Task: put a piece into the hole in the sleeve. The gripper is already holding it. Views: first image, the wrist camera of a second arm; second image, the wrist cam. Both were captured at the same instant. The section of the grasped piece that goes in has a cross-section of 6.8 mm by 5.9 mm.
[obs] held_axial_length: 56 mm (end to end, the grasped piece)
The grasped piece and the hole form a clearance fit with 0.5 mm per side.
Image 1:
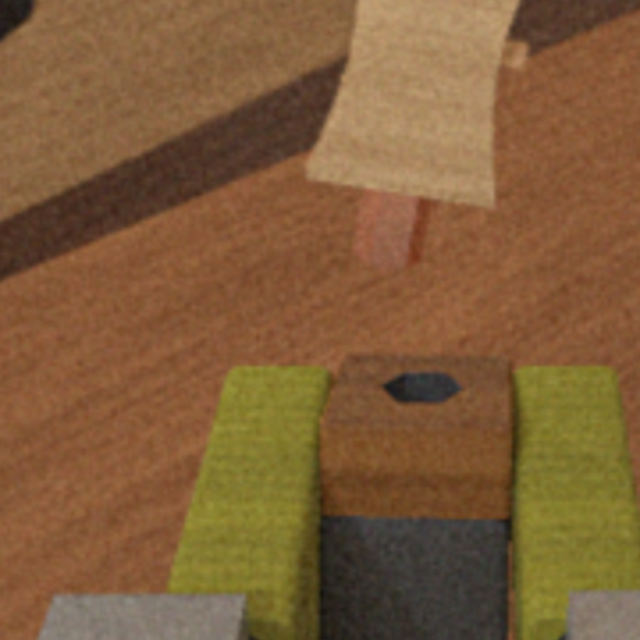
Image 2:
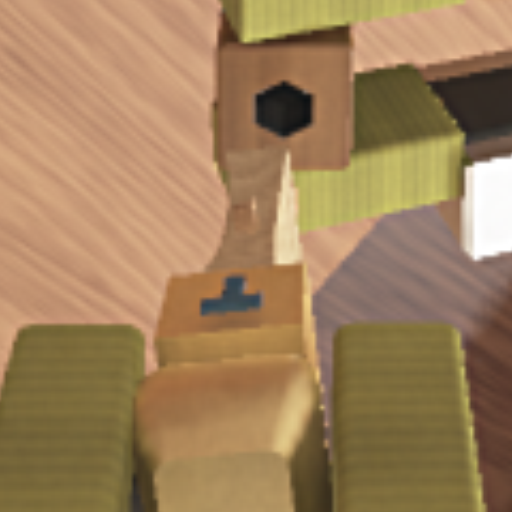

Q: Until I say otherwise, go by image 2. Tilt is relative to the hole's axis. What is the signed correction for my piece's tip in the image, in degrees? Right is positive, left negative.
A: -2°
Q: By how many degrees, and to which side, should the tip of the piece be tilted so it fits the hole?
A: 2° to the left
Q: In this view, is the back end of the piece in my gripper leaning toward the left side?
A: Yes
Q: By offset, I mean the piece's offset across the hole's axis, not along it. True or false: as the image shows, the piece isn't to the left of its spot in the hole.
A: False
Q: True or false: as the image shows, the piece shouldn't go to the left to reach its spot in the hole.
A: True
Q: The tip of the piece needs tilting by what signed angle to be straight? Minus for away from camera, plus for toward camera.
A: +10°
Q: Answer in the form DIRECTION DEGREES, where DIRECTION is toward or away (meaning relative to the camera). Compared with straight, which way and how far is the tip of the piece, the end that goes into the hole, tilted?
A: away 10
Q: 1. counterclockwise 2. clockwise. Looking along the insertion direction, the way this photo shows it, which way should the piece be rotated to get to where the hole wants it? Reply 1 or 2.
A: 2
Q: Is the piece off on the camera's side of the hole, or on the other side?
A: the other side
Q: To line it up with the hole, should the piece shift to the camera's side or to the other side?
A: the camera's side
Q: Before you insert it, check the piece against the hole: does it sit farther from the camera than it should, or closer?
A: Farther
